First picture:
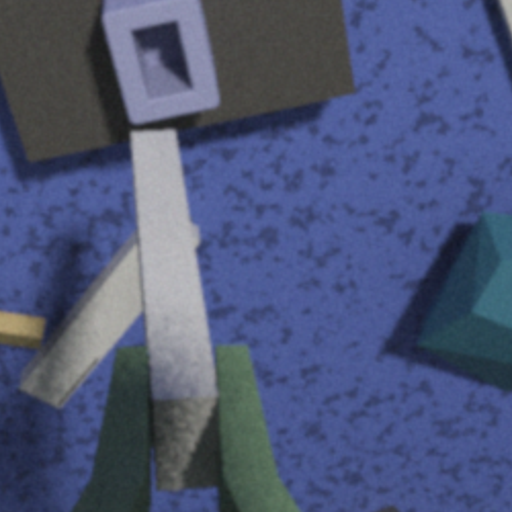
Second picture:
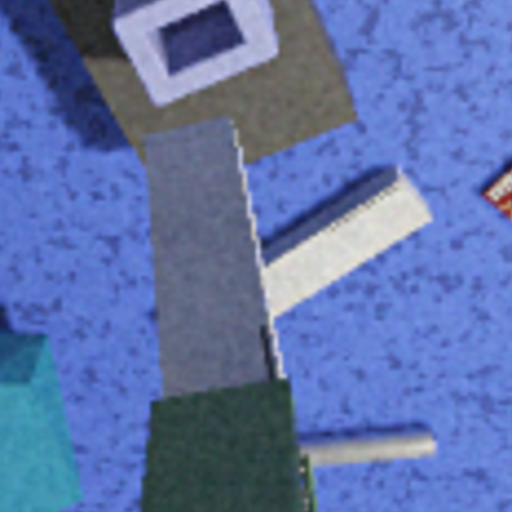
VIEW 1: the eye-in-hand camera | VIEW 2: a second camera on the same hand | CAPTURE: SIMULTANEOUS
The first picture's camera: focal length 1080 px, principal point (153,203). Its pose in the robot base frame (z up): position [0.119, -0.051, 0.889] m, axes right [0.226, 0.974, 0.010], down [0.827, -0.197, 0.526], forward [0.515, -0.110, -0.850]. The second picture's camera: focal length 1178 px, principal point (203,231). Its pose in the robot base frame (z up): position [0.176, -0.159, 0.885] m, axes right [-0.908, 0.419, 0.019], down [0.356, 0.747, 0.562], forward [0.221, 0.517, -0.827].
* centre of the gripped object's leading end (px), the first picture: (154,167)
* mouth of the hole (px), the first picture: (162,62)
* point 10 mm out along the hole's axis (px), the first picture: (162,82)
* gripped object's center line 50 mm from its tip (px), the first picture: (172,327)
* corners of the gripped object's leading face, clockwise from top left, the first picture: (131,132), (174,129), (176,201), (134,203)
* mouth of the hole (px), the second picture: (195,38)
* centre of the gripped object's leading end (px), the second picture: (192,145)
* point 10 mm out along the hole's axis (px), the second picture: (196,61)
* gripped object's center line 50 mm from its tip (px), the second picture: (220,352)
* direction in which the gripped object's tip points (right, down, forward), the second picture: [-0.08, -0.59, 0.81]
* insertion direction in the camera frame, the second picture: [-0.02, -0.56, 0.83]
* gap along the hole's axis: 44.6 mm
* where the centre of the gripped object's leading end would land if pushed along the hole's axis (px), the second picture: (190,29)
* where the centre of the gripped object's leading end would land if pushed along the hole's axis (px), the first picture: (151,64)

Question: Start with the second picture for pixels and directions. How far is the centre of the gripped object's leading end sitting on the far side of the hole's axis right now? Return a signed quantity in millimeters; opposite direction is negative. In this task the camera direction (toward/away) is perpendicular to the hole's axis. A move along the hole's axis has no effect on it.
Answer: -2.1

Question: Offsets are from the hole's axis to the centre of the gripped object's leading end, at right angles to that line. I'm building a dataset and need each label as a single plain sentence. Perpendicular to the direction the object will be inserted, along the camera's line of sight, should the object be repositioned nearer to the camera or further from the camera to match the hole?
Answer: It should be repositioned further from the camera.

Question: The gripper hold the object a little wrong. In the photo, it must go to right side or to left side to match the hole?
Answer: Right side

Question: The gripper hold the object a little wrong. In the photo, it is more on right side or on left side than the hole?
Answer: Left side

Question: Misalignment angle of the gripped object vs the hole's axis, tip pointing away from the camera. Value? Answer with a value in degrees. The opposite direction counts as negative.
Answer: -2

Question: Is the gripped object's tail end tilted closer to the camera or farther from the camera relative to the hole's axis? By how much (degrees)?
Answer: farther, 2°

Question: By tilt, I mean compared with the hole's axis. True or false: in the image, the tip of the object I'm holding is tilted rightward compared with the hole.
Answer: False

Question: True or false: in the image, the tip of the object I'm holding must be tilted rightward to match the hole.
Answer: True

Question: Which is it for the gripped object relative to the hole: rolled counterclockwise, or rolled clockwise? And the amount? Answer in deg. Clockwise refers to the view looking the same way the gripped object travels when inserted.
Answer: clockwise, 12°

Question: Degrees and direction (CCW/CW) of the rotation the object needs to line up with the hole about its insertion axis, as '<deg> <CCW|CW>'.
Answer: 12 CCW

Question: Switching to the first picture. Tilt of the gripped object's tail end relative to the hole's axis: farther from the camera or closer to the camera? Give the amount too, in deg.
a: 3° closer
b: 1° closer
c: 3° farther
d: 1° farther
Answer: a

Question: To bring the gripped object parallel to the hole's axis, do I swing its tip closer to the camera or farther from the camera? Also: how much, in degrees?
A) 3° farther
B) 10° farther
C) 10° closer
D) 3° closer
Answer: D
